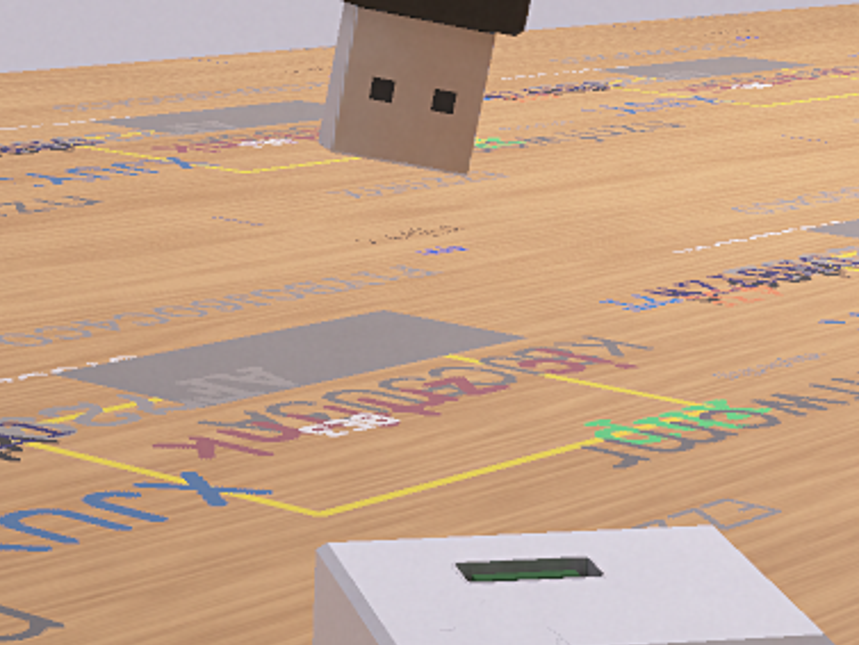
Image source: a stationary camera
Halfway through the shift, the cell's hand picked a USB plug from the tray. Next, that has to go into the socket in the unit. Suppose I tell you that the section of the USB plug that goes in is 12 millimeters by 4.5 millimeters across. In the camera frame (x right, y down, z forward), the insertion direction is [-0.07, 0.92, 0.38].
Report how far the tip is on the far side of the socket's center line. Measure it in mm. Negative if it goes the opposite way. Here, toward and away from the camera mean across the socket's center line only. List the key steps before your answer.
Tip at (392, 160), socket at (529, 570)
Gap along the axis ≈ 36.5 mm
Pushed straight in, it lands at (375, 575)
Its miss has a component of 13.4 px nearer to the camera
Scale that way ≈ 3.96 px/mm
Offset = 13.4 / 3.96 = 3.4 mm
Final answer: -3.4
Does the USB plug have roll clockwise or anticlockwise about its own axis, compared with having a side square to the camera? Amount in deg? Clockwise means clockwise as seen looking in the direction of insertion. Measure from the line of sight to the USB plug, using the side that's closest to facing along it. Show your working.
Across its tip, its midline runs from (322, 148) to (461, 173)
Square to the camera, that would run from (320, 145) to (463, 176)
So it's rolled about 16° anticlockwise
Final answer: Anticlockwise, 16°
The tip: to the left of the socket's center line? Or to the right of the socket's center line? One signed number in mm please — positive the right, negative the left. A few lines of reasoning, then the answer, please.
Tip at (392, 160), socket at (529, 570)
Gap along the axis ≈ 36.5 mm
Pushed straight in, it lands at (375, 575)
Its miss has a component of 153.3 px to the left
Scale that way ≈ 11.37 px/mm
Offset = 153.3 / 11.37 = 13.5 mm
Final answer: -13.5
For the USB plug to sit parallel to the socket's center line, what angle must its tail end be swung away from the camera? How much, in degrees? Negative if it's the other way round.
-6
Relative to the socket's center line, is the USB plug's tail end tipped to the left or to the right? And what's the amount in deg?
Right, 9°
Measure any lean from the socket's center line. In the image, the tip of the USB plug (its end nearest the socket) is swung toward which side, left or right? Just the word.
left
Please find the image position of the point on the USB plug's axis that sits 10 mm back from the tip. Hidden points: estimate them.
(416, 39)
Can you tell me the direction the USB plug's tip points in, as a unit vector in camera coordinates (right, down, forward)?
[-0.21, 0.94, 0.27]
